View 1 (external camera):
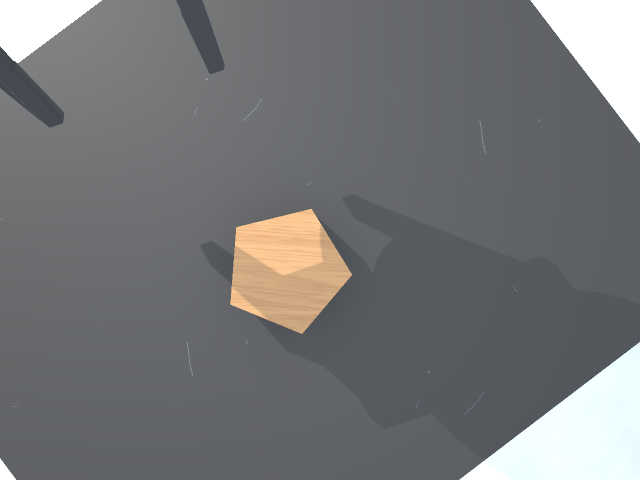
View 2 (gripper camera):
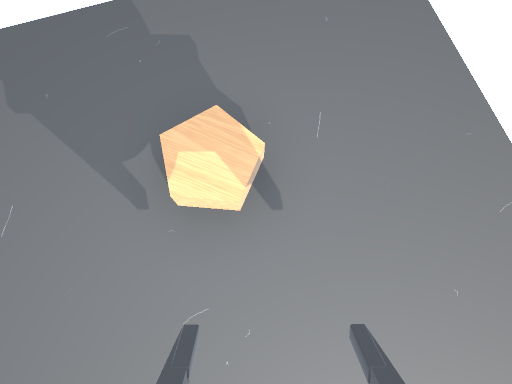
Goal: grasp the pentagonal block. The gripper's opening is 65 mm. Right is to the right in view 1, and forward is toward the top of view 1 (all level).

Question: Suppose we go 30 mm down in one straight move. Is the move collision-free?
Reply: Yes.
